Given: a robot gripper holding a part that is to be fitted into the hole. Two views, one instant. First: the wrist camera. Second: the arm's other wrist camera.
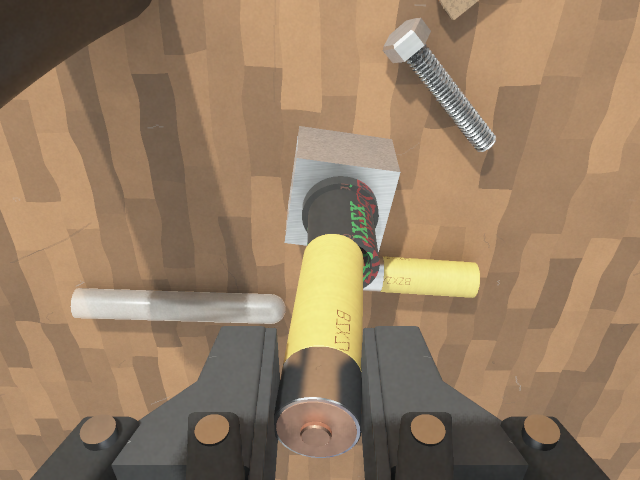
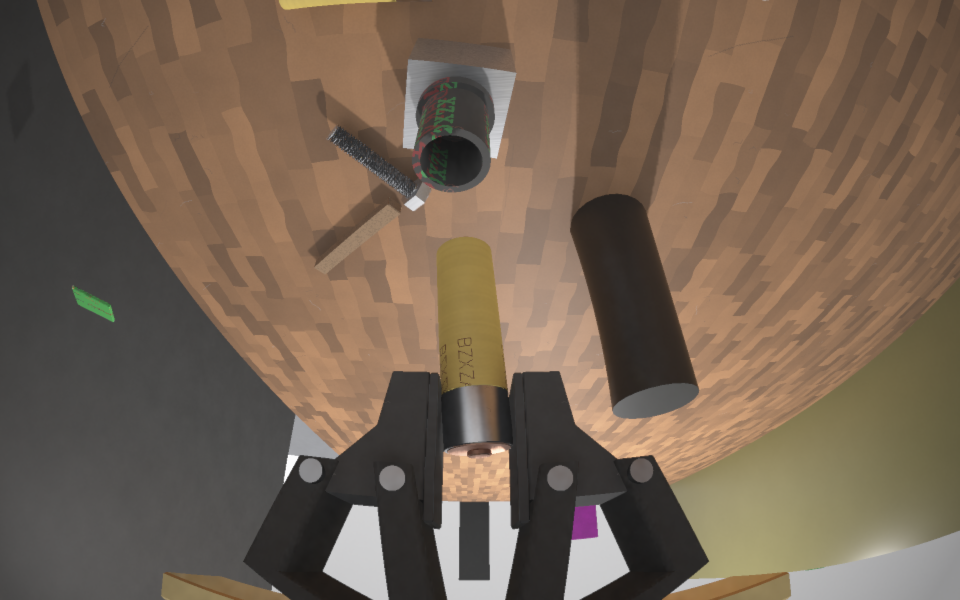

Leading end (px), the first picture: [333, 258]
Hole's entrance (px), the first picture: [343, 266]
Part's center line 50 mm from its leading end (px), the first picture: [316, 430]
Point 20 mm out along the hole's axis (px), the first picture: [345, 315]
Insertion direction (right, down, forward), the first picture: [0.00, -0.58, 0.81]
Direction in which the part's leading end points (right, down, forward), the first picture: [0.08, -0.52, 0.85]
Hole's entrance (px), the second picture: [451, 161]
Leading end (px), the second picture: [463, 253]
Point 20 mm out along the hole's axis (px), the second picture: [447, 211]
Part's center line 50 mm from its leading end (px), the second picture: [479, 450]
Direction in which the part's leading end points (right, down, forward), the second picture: [-0.08, -0.84, 0.54]
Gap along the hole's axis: 17.9 mm
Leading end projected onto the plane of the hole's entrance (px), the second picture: [465, 208]
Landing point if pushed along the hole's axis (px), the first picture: [331, 217]
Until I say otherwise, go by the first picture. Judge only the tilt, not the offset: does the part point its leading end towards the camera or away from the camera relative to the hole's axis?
Away
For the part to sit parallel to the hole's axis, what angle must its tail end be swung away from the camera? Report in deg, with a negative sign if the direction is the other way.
5
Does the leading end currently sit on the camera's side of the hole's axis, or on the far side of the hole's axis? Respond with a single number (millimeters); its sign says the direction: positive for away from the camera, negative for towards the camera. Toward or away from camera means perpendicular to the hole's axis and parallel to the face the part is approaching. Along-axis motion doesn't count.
-16.6
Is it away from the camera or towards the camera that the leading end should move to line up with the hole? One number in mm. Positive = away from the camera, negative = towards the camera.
16.6
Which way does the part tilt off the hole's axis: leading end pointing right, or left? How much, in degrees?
Right, 4°
